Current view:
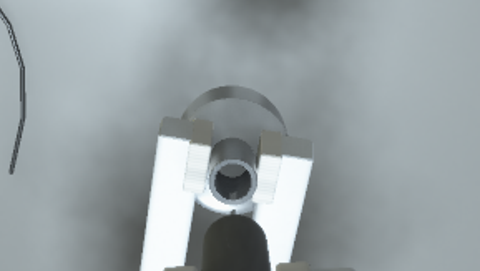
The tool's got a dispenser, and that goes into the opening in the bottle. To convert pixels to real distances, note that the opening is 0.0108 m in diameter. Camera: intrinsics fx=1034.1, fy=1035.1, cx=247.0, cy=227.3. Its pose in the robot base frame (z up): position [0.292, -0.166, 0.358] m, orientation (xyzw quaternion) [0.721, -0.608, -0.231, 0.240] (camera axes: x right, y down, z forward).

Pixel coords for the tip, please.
(234, 212)
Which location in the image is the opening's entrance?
(233, 181)
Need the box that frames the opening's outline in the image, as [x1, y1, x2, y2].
[214, 163, 251, 200]
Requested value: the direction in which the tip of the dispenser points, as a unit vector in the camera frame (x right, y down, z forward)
[-0.02, -0.28, 0.96]
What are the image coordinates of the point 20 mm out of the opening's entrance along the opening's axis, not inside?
(233, 199)
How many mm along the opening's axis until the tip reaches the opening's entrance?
Unclear from nearly end-on: probably 20 to 51 mm. A side view would help.
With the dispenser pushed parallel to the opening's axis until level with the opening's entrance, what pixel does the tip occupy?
(233, 188)
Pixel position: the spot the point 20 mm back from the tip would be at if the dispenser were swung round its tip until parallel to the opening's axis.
(234, 234)
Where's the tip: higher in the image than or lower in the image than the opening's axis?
Lower
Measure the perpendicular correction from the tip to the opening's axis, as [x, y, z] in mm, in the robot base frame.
[1.7, 0.3, -0.7]
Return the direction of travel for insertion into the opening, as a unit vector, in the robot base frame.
[-0.38, 0.00, -0.92]
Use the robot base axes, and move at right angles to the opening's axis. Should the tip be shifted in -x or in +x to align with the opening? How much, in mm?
1.7 mm +x
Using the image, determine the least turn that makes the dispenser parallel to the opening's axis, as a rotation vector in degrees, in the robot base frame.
[0, 0, 0]
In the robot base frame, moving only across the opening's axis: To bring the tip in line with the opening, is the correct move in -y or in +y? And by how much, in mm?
0.3 mm +y
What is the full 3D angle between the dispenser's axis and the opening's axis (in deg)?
0
